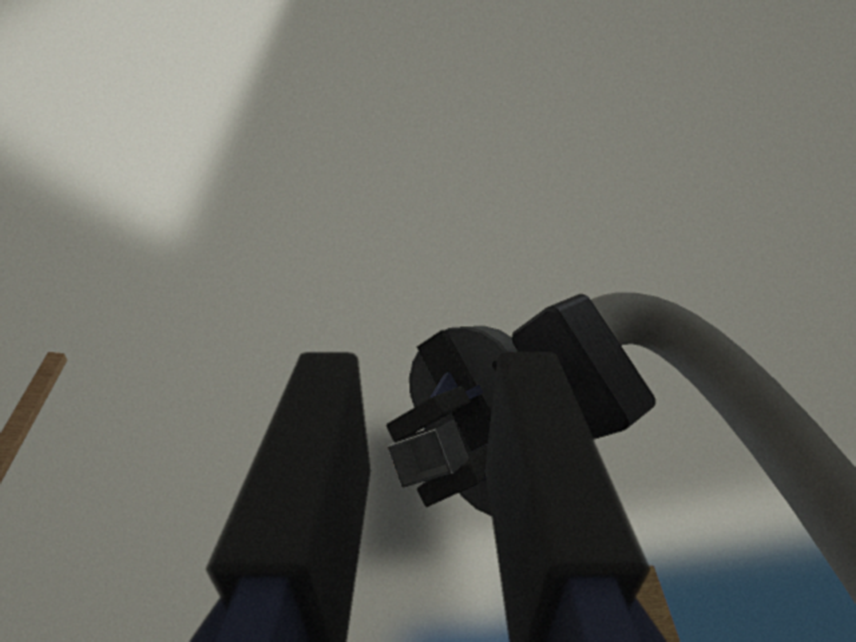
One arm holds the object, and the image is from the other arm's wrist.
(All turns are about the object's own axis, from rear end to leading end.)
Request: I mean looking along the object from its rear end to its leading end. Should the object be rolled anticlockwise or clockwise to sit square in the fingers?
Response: clockwise

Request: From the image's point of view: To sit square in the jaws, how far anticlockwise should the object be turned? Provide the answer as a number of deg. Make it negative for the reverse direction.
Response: 8

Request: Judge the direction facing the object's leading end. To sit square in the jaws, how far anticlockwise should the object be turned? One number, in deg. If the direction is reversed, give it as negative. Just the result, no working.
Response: 8
